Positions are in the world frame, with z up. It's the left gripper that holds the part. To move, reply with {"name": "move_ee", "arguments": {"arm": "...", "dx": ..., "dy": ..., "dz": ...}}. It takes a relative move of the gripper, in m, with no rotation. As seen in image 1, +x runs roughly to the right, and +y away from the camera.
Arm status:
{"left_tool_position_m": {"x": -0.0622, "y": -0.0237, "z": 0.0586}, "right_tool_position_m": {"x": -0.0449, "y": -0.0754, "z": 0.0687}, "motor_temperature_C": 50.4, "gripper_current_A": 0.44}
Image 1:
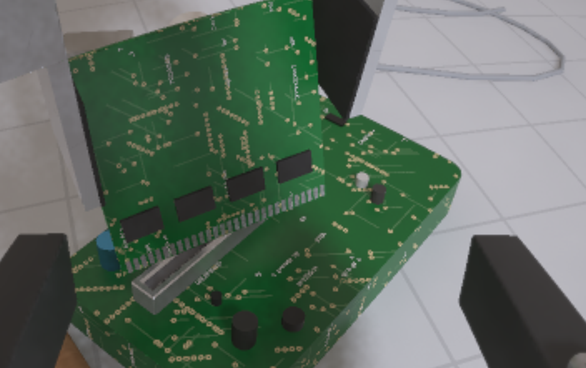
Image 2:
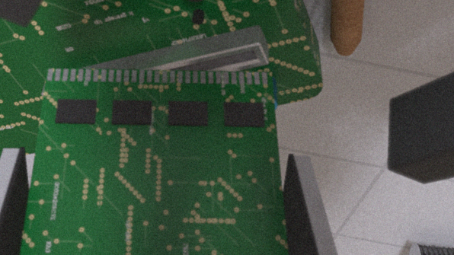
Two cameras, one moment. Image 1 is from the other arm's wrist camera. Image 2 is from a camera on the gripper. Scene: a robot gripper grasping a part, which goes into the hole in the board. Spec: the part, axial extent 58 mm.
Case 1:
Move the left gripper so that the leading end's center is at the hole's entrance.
{"name": "move_ee", "arguments": {"arm": "left", "dx": -0.0011, "dy": 0.0074, "dz": -0.0026}}
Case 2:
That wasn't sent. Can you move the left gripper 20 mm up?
{"name": "move_ee", "arguments": {"arm": "left", "dx": 0.0000, "dy": 0.0000, "dz": 0.0200}}
